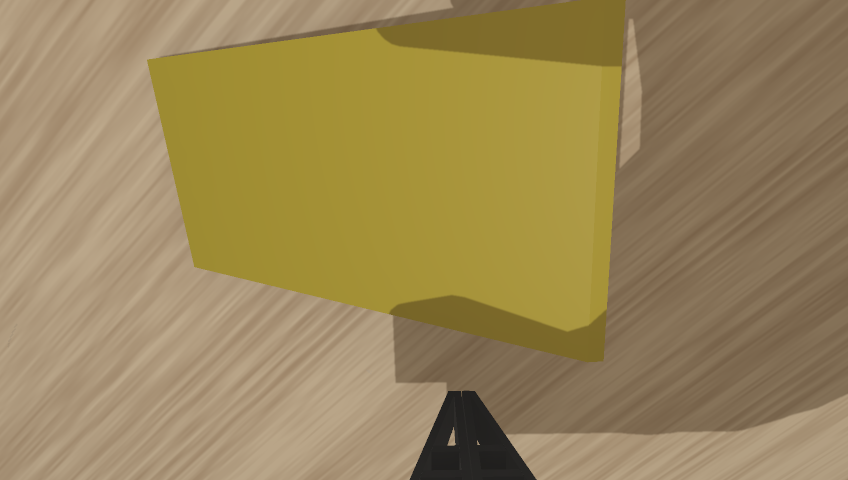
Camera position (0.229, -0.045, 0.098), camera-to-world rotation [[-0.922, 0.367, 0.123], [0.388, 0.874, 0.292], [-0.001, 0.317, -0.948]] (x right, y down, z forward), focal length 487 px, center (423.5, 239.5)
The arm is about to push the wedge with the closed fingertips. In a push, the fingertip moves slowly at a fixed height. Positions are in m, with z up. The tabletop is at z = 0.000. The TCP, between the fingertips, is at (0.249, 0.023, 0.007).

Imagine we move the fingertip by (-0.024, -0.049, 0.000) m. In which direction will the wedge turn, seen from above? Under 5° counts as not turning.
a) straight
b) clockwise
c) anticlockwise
c
